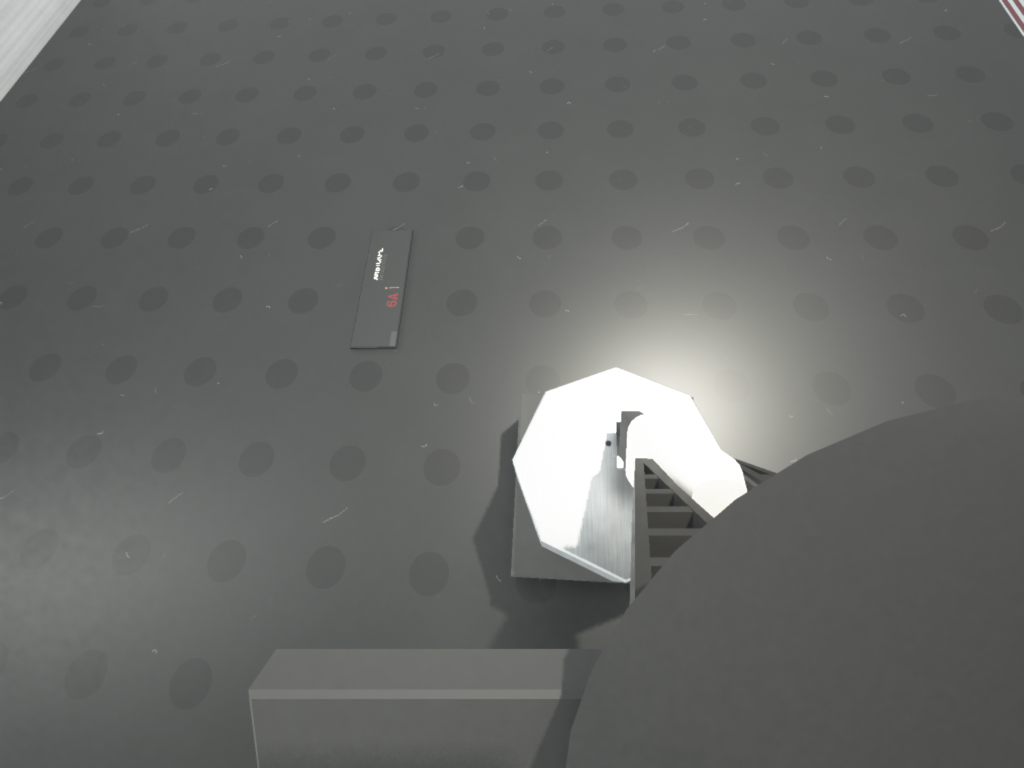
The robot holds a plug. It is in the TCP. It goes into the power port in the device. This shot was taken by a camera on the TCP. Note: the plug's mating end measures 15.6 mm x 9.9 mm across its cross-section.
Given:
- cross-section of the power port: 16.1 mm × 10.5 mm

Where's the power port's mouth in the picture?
x=632, y=444
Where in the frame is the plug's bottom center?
x=634, y=433
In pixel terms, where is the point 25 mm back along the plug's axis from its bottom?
x=660, y=459
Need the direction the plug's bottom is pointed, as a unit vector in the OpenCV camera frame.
[0.00, -0.17, 0.98]
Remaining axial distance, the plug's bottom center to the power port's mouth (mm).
6.1 mm
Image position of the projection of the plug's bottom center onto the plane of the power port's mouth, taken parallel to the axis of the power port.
x=631, y=438
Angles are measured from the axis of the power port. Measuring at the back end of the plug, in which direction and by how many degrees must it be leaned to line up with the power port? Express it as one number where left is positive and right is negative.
+3°
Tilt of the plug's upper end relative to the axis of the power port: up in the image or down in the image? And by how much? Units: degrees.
34° down
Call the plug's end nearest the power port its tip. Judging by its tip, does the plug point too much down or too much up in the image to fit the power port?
up
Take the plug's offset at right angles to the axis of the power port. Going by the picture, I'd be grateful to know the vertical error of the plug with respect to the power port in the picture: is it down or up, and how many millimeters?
Up, 2.1 mm
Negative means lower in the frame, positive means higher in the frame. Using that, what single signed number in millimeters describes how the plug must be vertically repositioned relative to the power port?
-2.1 mm
